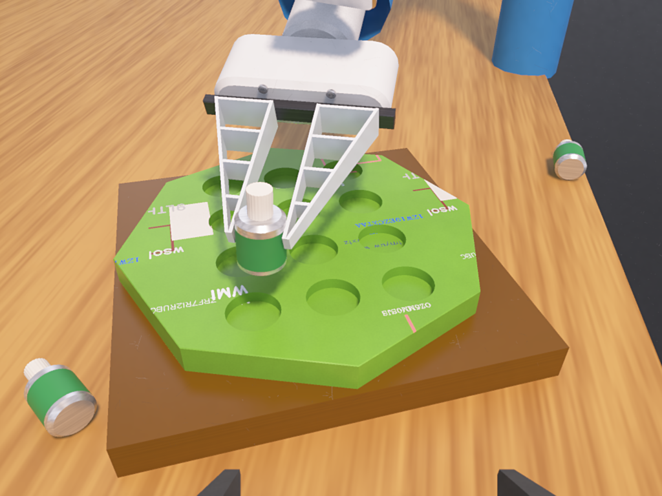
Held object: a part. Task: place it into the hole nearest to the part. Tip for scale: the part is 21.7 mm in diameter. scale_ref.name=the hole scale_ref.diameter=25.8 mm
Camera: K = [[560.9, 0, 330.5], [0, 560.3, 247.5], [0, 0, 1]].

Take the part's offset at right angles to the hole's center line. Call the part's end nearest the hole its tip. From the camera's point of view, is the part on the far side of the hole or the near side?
The far side

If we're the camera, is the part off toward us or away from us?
away from us

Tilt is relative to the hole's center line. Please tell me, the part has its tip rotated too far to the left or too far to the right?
Too far to the left.

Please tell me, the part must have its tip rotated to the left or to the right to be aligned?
To the right.
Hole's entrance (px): (253,311)
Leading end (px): (262,263)
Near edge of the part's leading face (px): (263,276)
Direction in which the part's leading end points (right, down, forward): [-0.05, 0.80, 0.60]
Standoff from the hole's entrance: 22.5 mm
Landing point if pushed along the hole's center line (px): (265,300)
